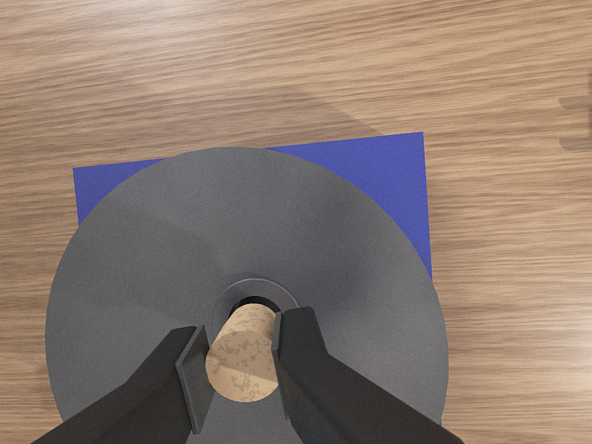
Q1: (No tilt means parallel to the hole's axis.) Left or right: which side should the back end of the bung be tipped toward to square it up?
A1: Left

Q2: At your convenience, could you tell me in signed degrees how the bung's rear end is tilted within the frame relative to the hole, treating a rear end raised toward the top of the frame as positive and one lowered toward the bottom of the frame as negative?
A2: -6°

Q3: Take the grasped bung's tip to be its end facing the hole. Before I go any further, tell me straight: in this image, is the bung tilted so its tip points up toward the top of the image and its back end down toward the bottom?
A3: Yes
